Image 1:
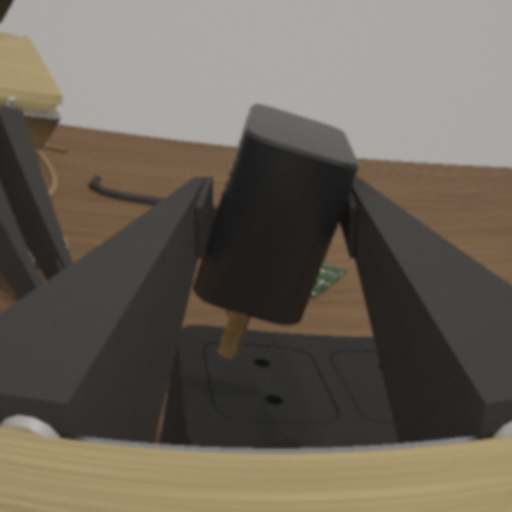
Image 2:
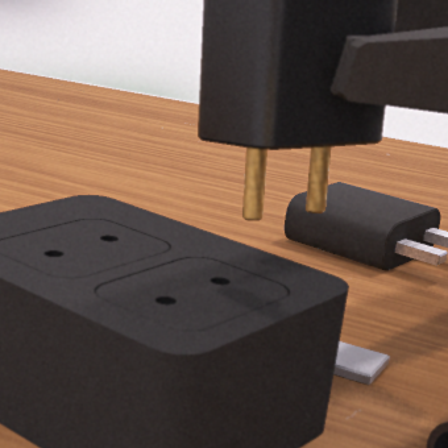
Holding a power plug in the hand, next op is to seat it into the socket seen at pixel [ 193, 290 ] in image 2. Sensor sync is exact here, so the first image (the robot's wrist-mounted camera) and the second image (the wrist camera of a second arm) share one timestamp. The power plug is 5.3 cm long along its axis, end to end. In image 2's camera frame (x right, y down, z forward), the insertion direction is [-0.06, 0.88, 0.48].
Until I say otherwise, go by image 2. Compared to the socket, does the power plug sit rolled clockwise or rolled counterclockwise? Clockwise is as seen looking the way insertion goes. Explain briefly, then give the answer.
Across its bottom, its midline runs from (245,220) to (321,211)
Matched to the socket, that would run from (252,221) to (314,209)
So it's rolled about 10° clockwise
=> Clockwise
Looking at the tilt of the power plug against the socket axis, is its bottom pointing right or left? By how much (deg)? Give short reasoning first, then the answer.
Bottom at (284,215)
30 mm back along its center line: (295,69)
If it were straight, that would be at (303,72)
The difference has a component of 7.3 px left
At about 4.92 px/mm, that's 7.3 / 4.92 = 1.5 mm
Its tail end leans asin(1.5 / 30) = 3° that way, so its bottom points right
=> 3 deg right
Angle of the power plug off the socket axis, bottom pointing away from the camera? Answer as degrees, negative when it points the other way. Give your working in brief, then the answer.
If it were straight, the power plug would be seen about 73° from end-on
It's seen about 80° from end-on
Its tail end leans 80 - 73 = 7° farther from the camera, so its bottom points closer to the camera
=> -7
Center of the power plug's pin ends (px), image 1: (229,334)
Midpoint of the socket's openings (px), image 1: (267,380)
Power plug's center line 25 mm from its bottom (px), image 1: (261,245)
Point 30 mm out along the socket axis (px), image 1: (289,283)
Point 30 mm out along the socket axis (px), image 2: (205,160)
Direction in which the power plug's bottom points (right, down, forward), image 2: [-0.03, 0.93, 0.36]
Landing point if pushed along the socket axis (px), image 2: (273,298)
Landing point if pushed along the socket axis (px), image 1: (216,398)
